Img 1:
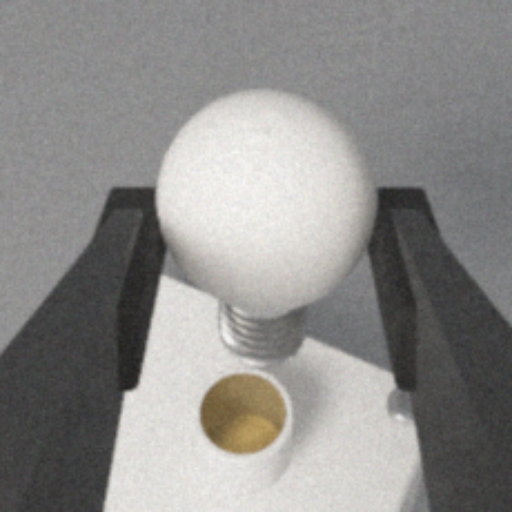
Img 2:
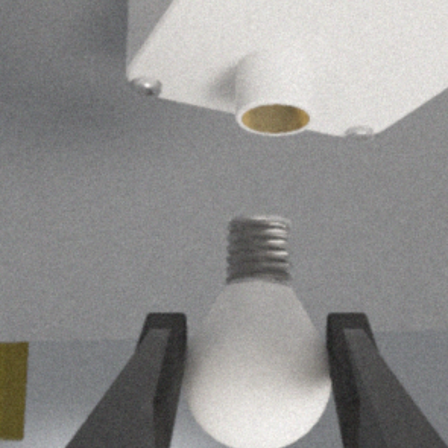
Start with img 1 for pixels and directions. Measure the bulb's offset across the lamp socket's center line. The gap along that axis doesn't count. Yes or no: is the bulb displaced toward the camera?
No

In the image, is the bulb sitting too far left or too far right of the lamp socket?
Right

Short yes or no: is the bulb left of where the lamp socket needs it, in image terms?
No

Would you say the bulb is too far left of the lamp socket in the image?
No

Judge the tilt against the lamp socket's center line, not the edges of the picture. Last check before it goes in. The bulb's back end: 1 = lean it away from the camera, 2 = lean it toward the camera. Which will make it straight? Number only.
2
